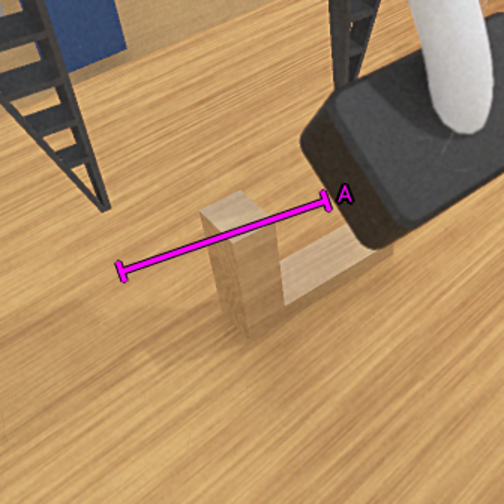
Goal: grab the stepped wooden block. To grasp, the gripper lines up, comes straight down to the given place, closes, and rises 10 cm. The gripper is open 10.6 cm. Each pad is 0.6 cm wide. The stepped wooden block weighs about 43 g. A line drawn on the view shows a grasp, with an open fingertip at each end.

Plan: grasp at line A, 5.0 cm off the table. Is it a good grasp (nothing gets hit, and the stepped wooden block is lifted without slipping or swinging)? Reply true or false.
true
